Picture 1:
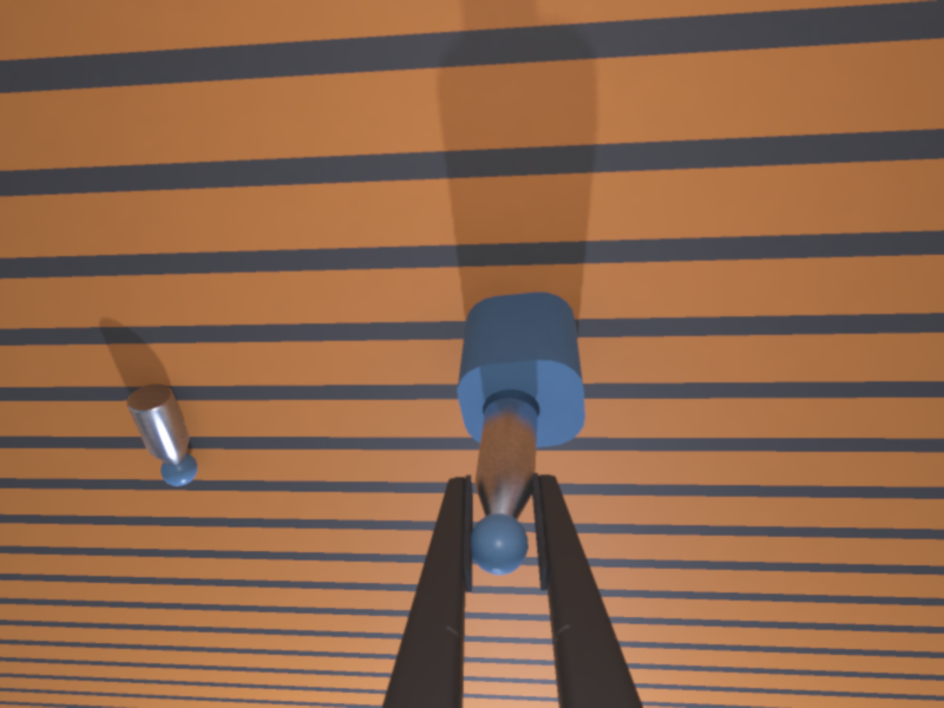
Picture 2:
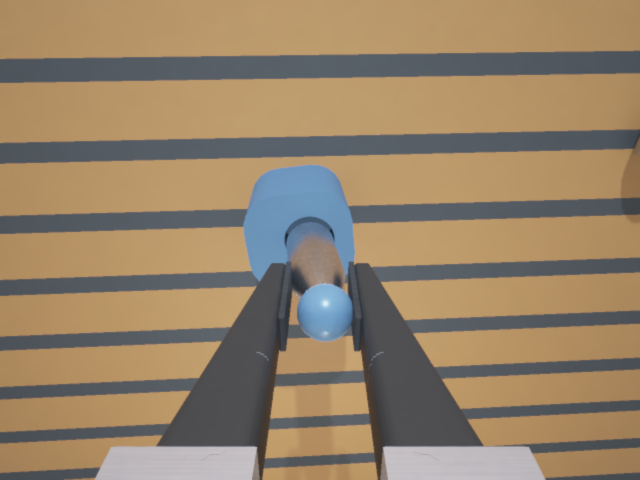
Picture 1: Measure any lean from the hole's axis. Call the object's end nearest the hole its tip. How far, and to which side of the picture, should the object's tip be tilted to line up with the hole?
3° to the left
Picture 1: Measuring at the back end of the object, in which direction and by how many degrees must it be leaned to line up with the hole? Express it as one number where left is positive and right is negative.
-3°
